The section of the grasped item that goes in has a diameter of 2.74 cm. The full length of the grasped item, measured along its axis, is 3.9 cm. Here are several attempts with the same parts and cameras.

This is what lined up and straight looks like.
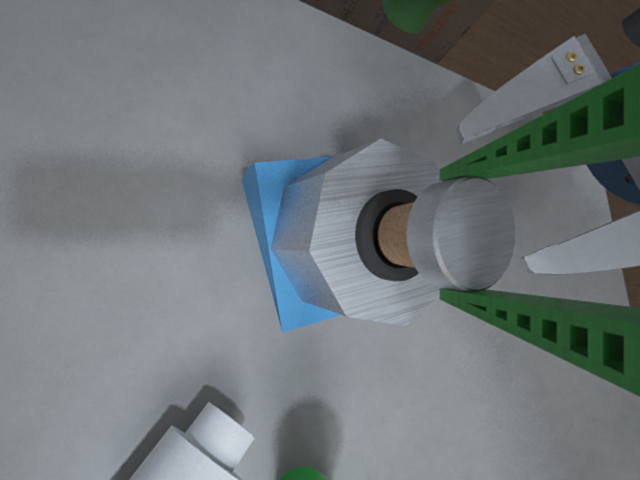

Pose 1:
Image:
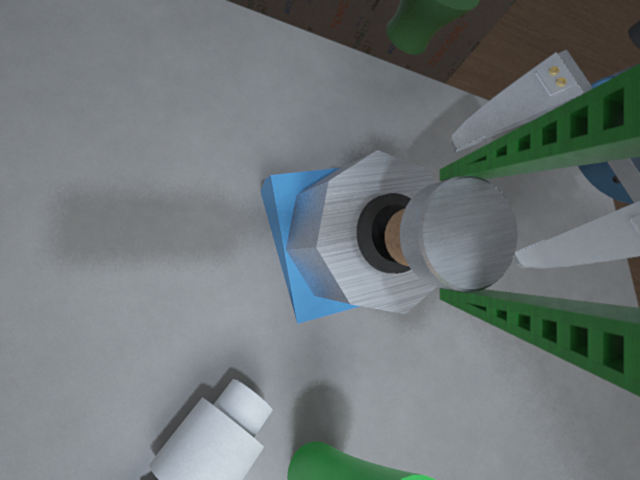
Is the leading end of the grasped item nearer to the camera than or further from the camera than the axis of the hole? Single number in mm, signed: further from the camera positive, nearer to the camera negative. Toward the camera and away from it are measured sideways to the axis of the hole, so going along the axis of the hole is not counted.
-8

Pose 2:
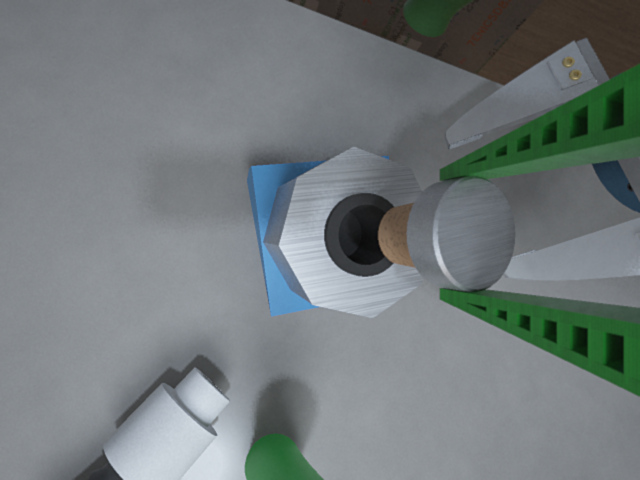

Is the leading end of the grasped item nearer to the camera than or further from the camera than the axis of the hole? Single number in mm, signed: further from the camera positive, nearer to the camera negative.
7

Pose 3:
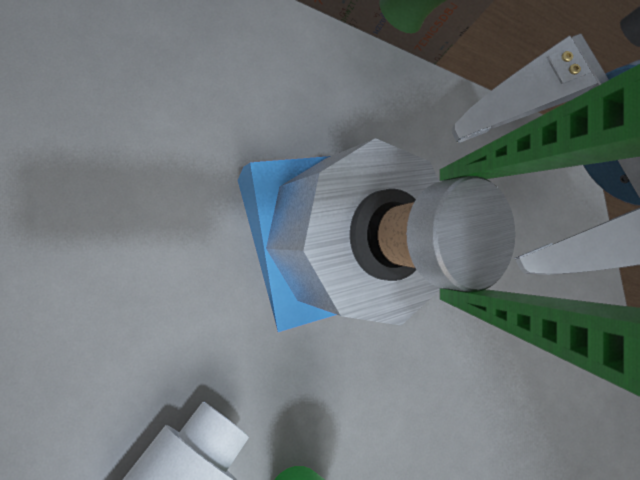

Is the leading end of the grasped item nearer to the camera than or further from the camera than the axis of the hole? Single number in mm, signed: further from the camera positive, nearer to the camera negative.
2
